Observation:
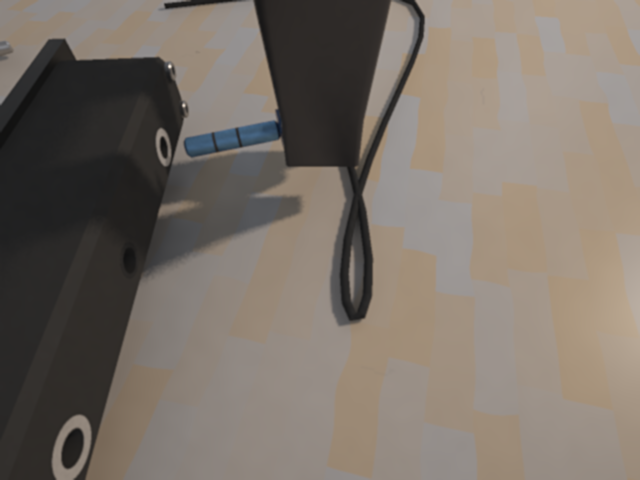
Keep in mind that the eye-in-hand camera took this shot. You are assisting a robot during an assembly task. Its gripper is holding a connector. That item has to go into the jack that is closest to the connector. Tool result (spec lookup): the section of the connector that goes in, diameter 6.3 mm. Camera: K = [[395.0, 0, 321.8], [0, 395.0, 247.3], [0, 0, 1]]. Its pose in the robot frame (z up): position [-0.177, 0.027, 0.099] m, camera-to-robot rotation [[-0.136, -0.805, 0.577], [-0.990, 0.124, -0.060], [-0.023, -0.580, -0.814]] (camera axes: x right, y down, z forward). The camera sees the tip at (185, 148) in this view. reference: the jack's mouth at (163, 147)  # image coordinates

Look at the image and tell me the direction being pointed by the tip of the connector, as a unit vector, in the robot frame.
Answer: [-0.10, 0.99, -0.04]
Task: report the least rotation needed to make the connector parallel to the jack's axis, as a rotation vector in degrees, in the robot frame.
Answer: [2, 0, -12]
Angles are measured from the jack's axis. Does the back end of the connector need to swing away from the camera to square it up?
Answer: No
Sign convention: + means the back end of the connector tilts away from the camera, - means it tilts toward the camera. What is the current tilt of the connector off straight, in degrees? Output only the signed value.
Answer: +7.7
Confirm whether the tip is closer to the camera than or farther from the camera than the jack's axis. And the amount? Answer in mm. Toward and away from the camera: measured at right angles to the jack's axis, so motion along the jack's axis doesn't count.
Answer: Farther, 0.5 mm
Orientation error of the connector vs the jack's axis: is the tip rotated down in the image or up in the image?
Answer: Down
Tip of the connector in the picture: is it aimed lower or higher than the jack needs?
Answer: lower
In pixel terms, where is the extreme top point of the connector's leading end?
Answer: (183, 141)
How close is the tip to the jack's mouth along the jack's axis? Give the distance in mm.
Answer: 6.6 mm
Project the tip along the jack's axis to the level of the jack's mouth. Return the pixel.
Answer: (164, 149)
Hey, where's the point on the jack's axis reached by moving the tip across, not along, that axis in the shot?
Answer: (185, 146)
